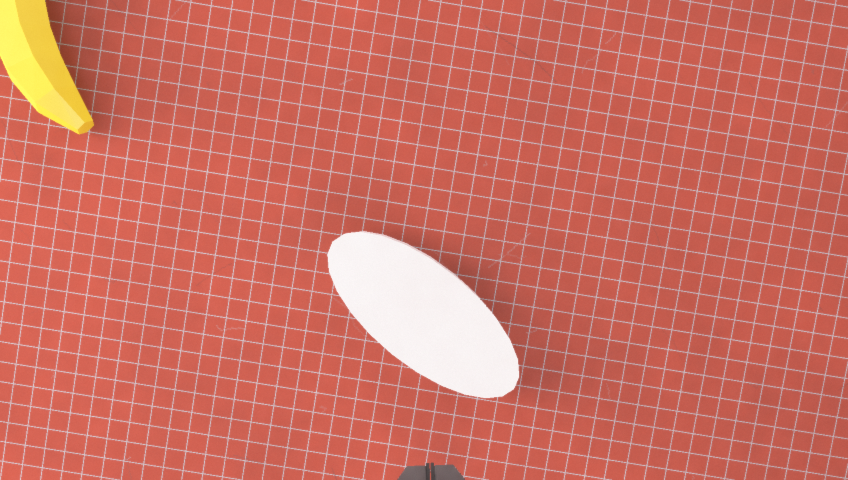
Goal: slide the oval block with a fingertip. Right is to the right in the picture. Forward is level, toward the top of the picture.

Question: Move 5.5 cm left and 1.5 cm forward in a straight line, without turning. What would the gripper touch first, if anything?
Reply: Nothing
